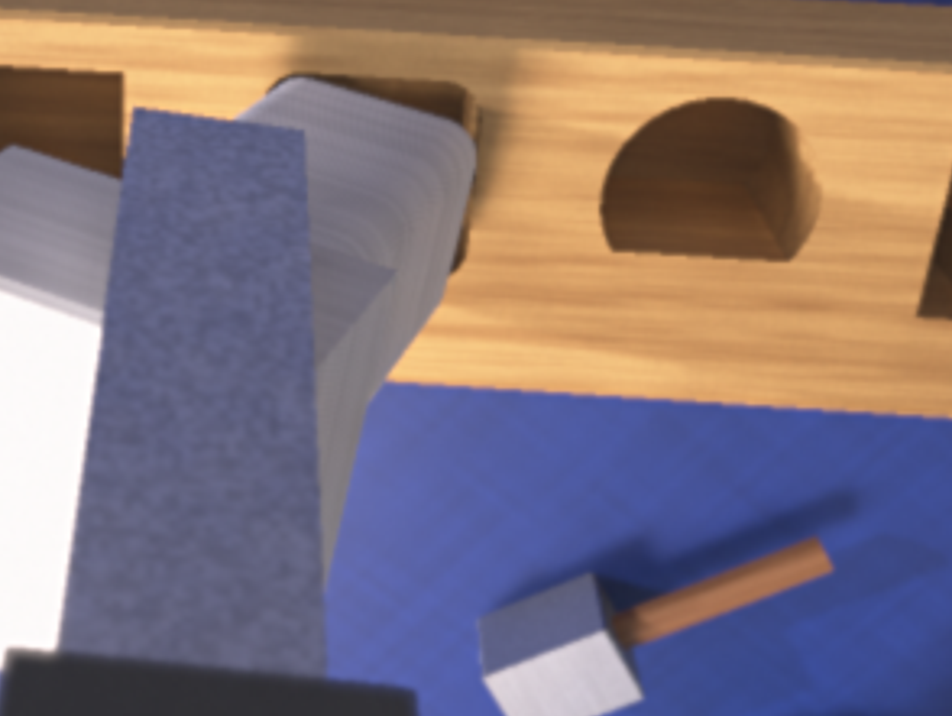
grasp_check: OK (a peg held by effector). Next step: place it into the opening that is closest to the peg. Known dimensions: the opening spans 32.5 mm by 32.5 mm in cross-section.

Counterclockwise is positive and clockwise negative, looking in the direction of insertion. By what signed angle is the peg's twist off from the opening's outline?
-7.3°

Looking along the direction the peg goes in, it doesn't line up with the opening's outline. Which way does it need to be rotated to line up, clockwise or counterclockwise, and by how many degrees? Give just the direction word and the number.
counterclockwise 7.3

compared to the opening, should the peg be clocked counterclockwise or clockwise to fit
counterclockwise

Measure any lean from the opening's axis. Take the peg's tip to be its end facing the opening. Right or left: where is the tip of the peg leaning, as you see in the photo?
right

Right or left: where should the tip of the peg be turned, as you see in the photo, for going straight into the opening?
left

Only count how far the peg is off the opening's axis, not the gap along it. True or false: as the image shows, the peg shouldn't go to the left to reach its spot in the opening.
True

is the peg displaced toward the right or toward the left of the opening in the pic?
toward the left

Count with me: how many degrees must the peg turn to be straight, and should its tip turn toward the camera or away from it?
2.9 degrees, toward the camera.

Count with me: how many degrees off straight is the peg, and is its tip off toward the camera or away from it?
2.9 degrees, away from the camera.

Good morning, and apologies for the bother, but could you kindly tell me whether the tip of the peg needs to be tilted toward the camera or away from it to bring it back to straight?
Toward
